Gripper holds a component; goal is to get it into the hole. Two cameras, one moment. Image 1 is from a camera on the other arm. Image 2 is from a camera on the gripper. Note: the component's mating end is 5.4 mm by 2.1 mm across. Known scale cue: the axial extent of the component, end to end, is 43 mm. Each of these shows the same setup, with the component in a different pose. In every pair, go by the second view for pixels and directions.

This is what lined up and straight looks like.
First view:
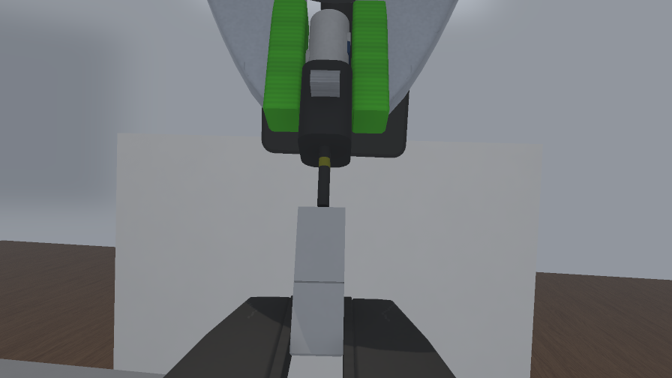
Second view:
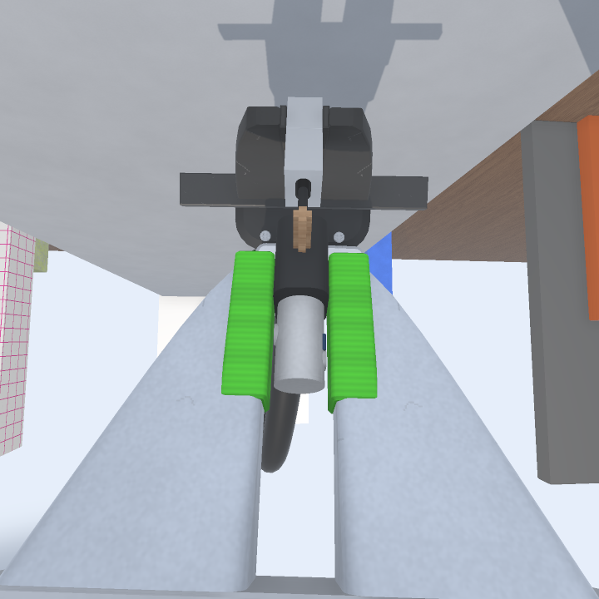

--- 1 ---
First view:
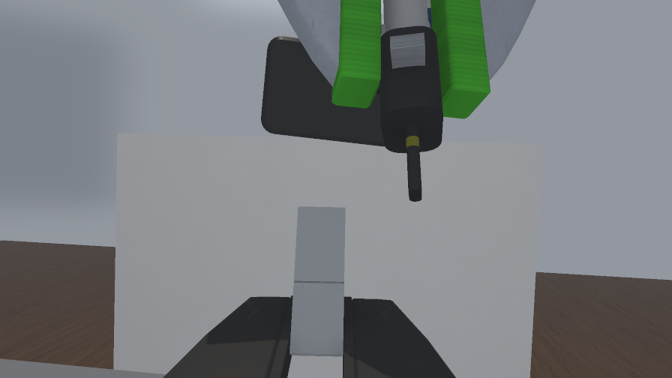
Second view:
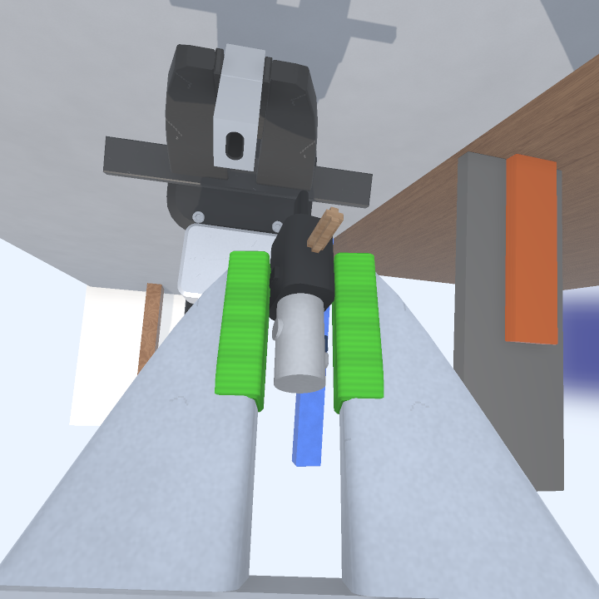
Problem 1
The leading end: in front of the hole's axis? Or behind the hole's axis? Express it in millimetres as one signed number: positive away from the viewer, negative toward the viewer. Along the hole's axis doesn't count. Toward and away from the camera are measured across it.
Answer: +12.4
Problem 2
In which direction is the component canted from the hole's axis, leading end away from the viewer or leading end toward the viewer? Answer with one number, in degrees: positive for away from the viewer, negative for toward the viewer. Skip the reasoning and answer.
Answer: +2

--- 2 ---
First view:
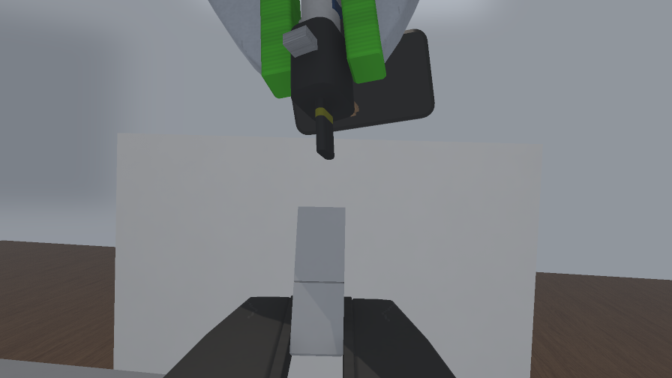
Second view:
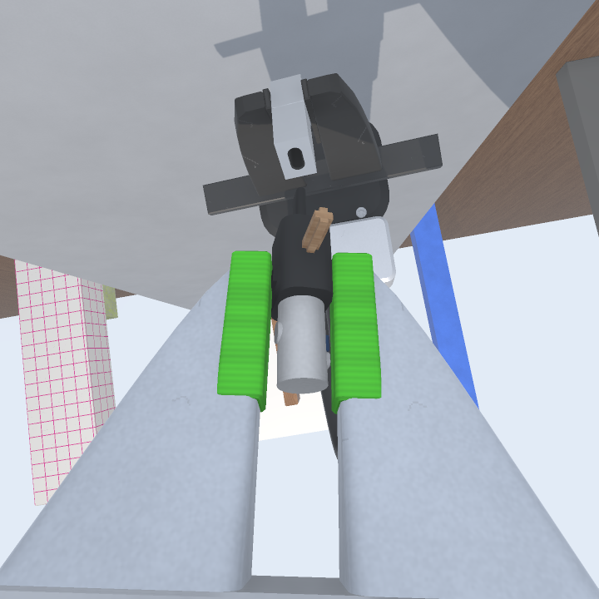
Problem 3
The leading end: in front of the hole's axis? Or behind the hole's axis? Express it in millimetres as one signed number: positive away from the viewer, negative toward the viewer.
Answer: -2.1
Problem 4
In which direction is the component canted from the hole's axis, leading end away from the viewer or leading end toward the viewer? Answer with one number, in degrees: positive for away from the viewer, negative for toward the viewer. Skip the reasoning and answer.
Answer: -1
